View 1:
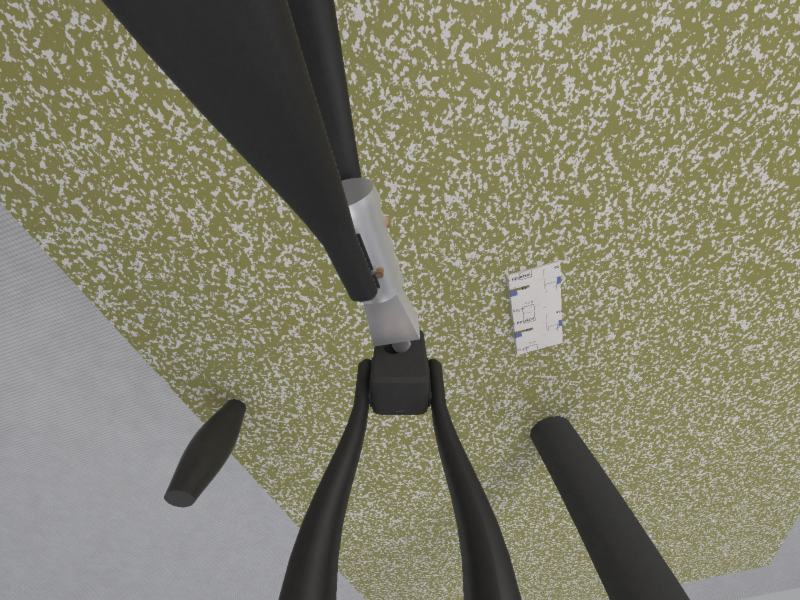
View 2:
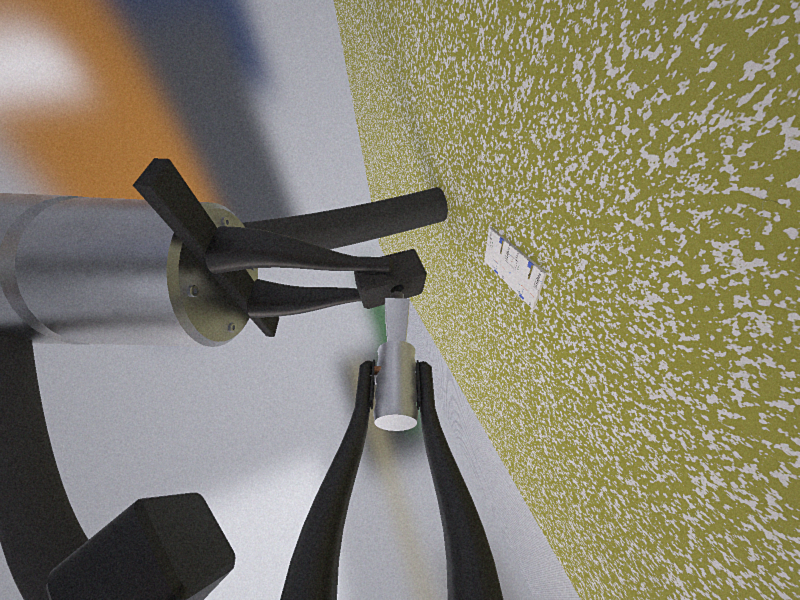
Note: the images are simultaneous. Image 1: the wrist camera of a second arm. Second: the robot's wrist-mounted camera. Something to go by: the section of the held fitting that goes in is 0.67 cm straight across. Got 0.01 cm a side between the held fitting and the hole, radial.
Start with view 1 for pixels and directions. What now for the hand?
Tilt the held fitting's rear end 13 degrees right and 20 degrees farther from the camera, pivoting on its tip. Shift the held fitting 3 mm left. Then slide it straight in.
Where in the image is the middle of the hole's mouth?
(393, 348)
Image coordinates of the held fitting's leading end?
(401, 345)
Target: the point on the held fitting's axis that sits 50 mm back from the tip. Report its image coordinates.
(359, 235)
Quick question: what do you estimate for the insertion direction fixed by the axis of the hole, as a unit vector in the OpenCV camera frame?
[0.00, 0.90, 0.44]
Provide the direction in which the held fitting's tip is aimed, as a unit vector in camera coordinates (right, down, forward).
[0.22, 0.67, 0.71]
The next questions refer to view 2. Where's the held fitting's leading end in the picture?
(397, 295)
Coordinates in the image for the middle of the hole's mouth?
(397, 289)
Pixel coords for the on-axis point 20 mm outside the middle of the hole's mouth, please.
(412, 323)
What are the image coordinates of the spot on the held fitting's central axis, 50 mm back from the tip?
(396, 391)
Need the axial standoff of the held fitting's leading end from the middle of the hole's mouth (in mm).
2 mm
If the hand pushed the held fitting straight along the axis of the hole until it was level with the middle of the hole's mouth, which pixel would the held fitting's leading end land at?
(396, 293)
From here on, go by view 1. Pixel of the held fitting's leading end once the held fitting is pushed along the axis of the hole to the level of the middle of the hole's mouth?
(401, 349)
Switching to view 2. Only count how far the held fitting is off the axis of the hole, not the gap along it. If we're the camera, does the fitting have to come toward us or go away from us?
toward us
